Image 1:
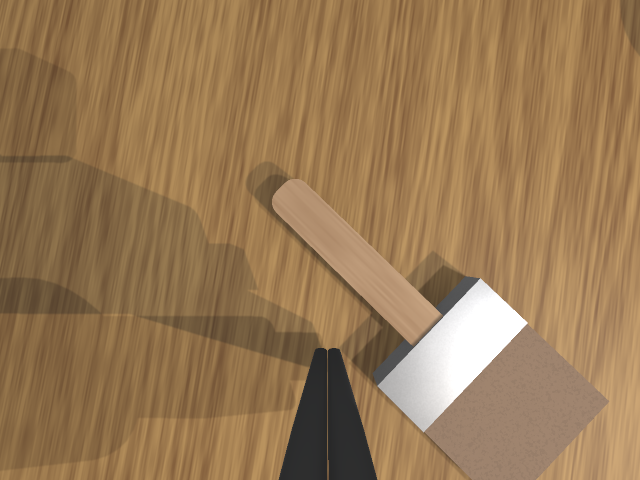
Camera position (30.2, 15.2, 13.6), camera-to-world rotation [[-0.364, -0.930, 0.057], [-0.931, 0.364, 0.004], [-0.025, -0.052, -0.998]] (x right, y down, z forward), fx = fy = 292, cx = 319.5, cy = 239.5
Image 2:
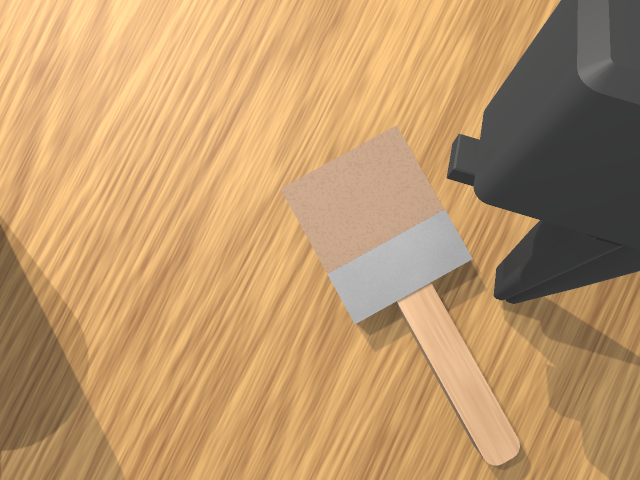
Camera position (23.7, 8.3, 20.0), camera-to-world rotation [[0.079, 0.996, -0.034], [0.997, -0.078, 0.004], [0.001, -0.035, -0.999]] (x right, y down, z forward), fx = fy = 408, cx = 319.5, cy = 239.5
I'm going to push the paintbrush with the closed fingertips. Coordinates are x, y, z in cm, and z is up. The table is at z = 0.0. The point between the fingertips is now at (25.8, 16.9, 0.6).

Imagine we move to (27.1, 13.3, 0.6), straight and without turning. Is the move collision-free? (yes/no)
no
